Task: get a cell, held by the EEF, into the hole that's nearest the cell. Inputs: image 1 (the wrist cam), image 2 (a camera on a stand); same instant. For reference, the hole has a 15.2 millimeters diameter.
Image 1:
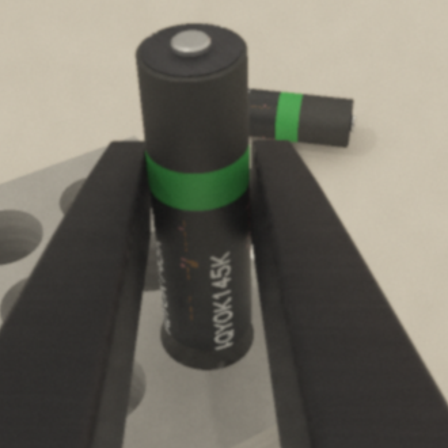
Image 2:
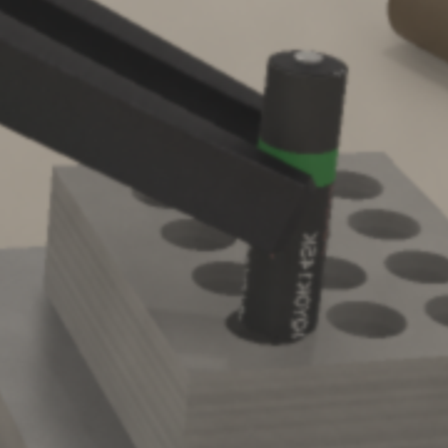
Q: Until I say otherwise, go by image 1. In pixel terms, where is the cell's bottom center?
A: (207, 317)
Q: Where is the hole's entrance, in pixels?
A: (207, 332)
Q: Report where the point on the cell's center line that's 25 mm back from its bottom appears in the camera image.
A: (200, 199)
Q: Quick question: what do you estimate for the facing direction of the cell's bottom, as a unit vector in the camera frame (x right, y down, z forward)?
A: [0.06, 0.78, 0.62]
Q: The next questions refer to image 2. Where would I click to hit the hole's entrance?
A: (266, 326)
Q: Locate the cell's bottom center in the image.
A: (278, 321)
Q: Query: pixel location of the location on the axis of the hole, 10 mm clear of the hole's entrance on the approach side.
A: (271, 276)
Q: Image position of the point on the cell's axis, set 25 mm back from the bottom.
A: (293, 194)
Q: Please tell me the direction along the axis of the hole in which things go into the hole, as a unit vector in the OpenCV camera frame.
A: [-0.08, 0.94, 0.33]
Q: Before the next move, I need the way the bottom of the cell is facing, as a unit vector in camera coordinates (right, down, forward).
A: [-0.09, 0.95, 0.30]
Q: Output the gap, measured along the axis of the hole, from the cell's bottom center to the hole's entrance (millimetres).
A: 1.3
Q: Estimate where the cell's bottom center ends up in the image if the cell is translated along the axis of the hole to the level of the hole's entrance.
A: (277, 328)
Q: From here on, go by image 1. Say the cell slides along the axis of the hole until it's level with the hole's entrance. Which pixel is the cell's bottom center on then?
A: (207, 323)
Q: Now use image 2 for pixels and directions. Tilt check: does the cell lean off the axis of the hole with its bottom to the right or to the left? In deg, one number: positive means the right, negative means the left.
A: 0
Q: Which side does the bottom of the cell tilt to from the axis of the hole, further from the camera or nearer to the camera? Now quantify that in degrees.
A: 2° nearer
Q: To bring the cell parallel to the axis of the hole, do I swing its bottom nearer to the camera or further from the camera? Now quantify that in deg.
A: 2° further
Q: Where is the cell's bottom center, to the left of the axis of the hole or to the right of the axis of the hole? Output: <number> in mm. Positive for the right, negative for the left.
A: 2.1
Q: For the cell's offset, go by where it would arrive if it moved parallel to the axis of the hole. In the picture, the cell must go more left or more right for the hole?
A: More left
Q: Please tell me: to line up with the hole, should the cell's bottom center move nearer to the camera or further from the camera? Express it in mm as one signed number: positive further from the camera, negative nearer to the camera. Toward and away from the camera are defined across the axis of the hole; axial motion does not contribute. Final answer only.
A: 0.5
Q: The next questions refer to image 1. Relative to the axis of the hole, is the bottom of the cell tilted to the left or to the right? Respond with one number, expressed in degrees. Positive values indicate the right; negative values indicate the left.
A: 2
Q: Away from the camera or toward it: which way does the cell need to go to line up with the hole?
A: toward
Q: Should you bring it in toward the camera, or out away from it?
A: In toward the camera
